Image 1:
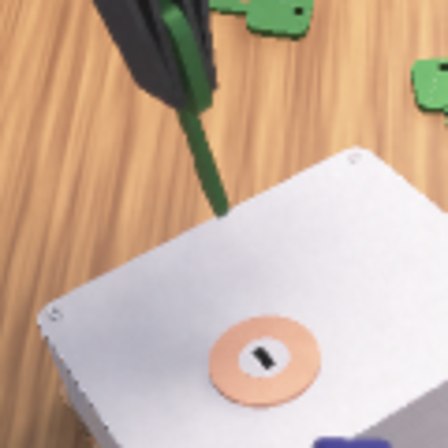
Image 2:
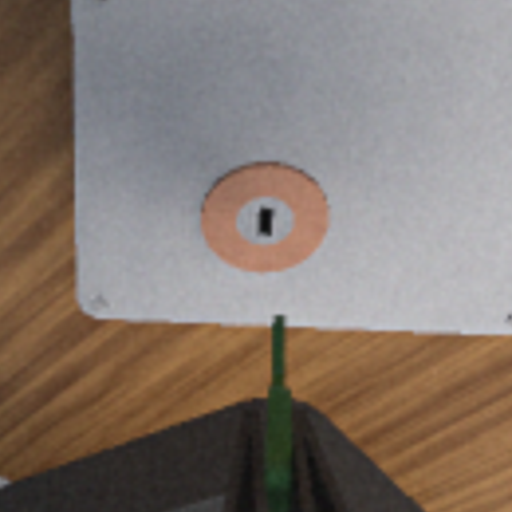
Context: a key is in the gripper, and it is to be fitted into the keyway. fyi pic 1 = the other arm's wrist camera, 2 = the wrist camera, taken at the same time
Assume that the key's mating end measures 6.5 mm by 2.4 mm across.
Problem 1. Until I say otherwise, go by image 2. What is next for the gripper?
Swing the key's tail end 4° right and 5° to the far side, pivoting on its tip. Twist it 3° clockwise, as seen from its tail end. Move the key 1 mm left and 7 mm to the far side. Then slide it straight in.
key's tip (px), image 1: (221, 214)
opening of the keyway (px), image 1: (264, 357)
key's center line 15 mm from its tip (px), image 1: (203, 161)
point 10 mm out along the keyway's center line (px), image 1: (258, 331)
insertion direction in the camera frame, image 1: [0.13, 0.65, 0.75]
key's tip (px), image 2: (279, 319)
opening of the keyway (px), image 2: (265, 221)
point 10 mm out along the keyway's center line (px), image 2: (267, 248)
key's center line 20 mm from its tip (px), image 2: (278, 387)
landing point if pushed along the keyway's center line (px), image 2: (267, 192)
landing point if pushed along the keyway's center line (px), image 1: (248, 340)
